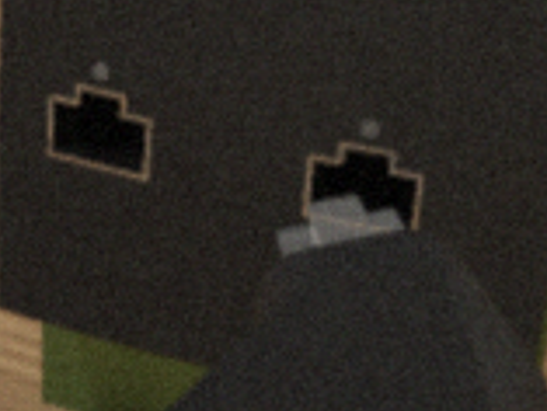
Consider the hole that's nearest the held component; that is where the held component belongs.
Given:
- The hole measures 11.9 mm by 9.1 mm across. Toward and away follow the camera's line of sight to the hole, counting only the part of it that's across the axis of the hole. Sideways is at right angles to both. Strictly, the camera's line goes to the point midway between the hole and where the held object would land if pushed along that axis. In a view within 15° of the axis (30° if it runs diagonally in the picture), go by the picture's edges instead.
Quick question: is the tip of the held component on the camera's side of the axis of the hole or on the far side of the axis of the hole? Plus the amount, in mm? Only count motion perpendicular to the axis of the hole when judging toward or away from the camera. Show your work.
Tip at (341, 250), hole at (362, 196)
Gap along the axis ≈ 15.2 mm
Pushed straight in, it lands at (366, 190)
Its miss has a component of 7.4 px towards the camera
Scale that way ≈ 7.89 px/mm
Offset = 7.4 / 7.89 = 0.9 mm
=> 0.9 mm to the camera's side
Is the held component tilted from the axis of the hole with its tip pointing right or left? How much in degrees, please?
14° left
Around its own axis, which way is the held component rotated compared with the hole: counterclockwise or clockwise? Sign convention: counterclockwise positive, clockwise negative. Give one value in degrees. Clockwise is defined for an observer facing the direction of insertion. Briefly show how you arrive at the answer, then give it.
Across its tip, its midline runs from (283, 261) to (398, 238)
Matched to the hole, that would run from (282, 245) to (399, 254)
So it's rolled about 17° counterclockwise
=> 17
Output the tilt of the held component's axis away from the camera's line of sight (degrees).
21
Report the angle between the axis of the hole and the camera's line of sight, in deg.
26
